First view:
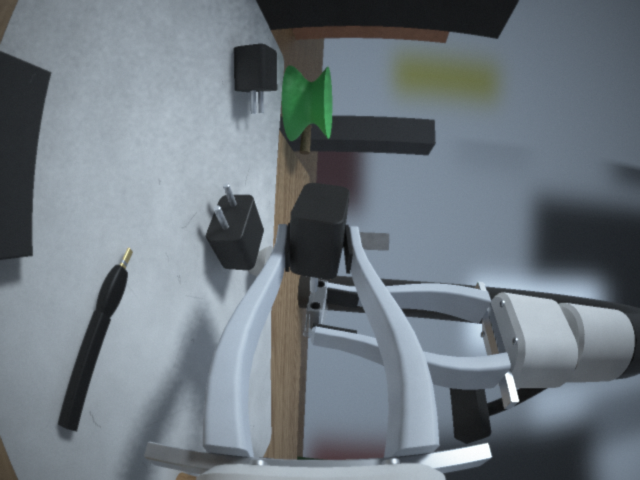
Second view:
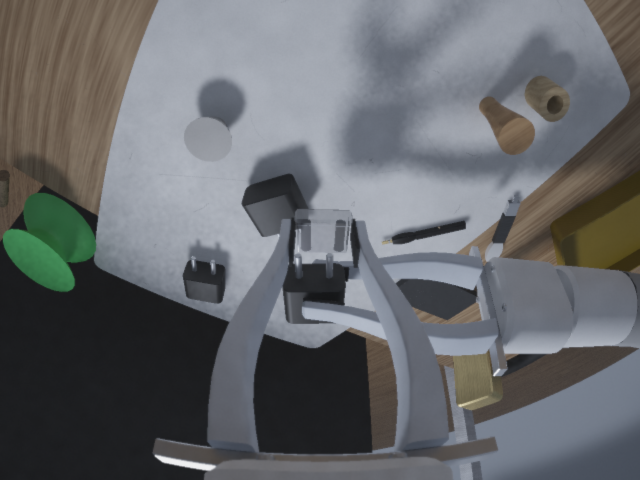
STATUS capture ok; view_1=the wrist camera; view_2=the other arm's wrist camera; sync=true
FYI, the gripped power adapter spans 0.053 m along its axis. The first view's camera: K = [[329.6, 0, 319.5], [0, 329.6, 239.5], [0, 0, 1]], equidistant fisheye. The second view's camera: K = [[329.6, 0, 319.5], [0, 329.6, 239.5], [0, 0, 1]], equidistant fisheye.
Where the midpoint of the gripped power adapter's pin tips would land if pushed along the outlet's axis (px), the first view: (315, 288)
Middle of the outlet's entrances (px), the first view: (317, 294)
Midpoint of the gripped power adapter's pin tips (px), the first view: (316, 279)
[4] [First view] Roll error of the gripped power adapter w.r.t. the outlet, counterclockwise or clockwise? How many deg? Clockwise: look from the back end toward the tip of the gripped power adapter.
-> Clockwise, 1°
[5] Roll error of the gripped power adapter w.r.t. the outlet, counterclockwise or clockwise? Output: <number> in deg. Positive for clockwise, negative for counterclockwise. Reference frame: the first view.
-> 1
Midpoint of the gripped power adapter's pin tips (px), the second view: (313, 255)
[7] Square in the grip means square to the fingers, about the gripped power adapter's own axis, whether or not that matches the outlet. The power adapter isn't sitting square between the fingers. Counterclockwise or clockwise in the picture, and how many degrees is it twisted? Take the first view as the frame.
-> Clockwise, 11°
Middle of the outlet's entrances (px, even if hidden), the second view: (322, 247)
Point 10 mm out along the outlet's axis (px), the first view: (318, 281)
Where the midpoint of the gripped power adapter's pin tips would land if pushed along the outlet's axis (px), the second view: (314, 245)
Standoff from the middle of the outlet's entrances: 7.4 mm
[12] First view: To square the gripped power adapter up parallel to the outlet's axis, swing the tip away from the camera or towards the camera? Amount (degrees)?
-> Towards, 1°
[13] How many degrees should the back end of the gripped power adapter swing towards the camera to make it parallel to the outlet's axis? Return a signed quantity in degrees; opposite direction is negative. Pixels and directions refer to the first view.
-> -1
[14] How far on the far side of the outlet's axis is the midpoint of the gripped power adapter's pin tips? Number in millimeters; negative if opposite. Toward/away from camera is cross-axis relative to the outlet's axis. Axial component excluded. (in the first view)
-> 4.9
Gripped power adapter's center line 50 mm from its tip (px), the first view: (321, 205)
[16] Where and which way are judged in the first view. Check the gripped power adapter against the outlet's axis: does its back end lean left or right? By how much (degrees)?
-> 0°
